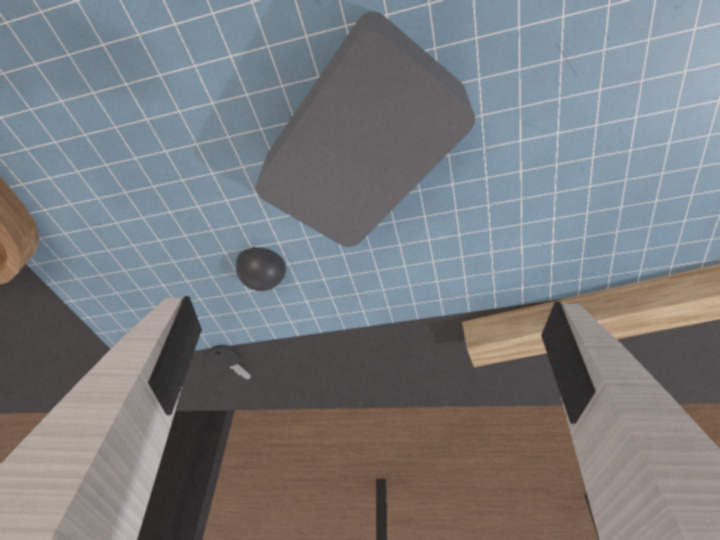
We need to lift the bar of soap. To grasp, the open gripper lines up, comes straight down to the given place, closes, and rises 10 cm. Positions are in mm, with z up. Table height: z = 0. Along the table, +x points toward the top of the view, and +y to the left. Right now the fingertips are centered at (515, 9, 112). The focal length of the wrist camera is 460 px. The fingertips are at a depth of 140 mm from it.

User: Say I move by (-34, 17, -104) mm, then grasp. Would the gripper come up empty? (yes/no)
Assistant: yes
